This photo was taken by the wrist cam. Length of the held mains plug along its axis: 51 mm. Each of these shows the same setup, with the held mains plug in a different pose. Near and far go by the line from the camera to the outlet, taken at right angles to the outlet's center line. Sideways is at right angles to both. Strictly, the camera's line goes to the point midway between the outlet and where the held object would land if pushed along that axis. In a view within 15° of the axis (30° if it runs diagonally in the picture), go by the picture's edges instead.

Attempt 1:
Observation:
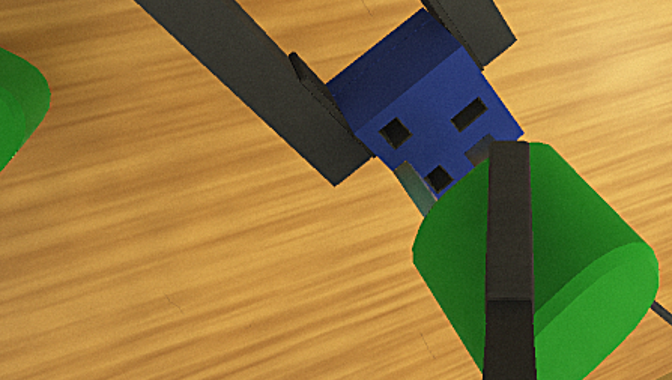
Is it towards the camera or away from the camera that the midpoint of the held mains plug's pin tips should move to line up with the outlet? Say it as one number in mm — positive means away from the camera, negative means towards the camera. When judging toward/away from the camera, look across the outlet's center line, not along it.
-0.2

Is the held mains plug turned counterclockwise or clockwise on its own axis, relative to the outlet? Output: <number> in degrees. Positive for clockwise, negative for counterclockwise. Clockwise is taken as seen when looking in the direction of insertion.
2

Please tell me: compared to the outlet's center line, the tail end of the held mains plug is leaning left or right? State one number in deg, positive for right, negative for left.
1
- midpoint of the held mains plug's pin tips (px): (454, 165)

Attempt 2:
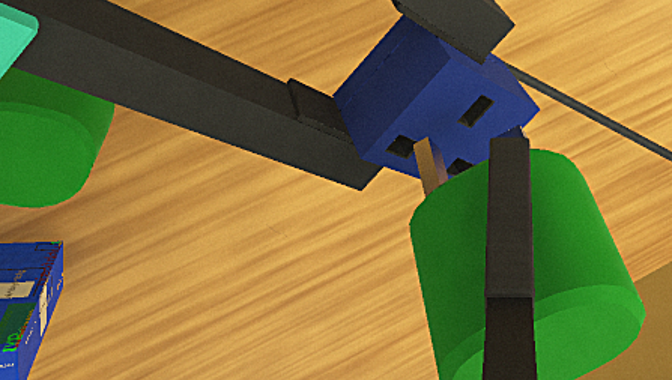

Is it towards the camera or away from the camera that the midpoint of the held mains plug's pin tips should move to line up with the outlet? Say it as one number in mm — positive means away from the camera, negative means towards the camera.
1.0

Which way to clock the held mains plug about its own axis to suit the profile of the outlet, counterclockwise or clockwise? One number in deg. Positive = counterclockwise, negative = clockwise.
15

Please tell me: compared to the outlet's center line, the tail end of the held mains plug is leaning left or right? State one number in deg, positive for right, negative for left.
-12
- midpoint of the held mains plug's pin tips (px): (481, 148)

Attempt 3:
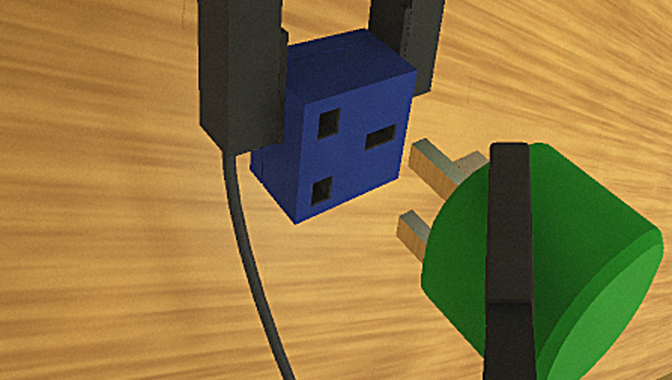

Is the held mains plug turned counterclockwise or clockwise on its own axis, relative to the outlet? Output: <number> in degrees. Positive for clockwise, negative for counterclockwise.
-1

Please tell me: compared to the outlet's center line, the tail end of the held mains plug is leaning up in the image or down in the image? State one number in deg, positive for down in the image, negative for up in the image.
0
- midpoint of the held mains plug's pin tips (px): (440, 171)

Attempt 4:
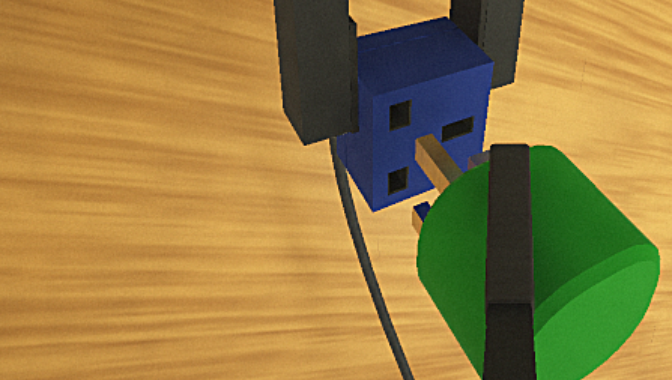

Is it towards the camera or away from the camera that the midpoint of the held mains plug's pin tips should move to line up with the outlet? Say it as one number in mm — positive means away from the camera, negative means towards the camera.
0.0

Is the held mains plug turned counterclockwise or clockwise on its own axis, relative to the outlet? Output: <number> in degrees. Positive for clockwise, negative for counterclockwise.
0

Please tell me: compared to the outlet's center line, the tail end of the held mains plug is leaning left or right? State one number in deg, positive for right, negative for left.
0
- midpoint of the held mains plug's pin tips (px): (454, 166)

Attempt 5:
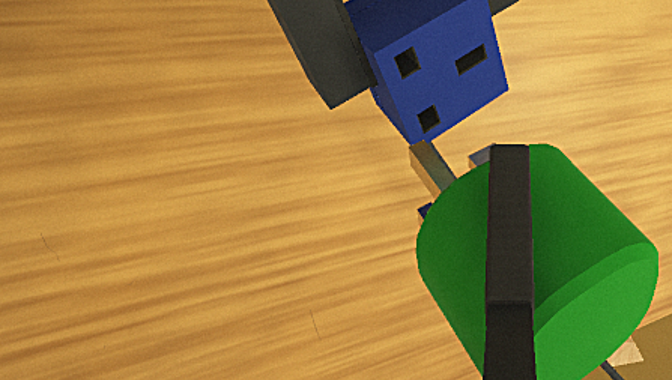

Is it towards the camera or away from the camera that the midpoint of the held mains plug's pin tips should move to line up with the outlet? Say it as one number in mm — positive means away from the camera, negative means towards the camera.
-2.8

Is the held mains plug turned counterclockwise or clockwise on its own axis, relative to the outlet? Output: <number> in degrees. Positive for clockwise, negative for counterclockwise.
11

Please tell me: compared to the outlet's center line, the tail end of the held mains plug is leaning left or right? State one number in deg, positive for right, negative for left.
-2
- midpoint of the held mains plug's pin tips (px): (454, 166)
